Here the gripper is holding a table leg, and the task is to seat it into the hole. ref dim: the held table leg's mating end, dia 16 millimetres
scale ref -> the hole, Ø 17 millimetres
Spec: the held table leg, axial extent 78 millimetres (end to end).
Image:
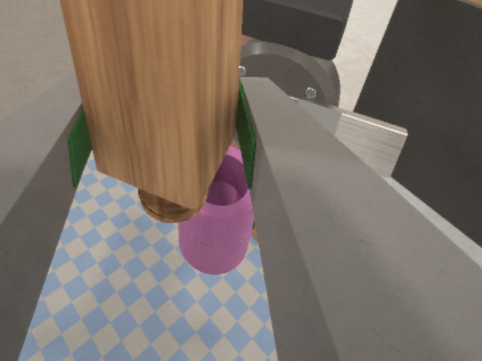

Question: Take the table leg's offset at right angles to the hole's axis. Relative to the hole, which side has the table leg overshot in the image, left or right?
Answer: Left
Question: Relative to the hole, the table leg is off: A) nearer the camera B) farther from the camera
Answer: A
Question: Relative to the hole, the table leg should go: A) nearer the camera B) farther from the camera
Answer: B
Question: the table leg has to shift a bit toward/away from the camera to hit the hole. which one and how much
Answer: away, 16 mm
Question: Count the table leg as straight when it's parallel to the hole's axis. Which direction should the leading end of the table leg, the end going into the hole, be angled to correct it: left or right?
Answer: left
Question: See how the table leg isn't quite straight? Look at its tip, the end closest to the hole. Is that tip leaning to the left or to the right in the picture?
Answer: Right
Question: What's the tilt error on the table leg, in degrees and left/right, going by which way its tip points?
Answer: 2.7° right
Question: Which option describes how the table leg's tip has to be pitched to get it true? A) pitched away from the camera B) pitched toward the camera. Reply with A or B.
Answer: A
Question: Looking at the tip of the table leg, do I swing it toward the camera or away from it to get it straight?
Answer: Away
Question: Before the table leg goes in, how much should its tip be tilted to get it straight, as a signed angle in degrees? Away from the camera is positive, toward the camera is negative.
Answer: +5.0°
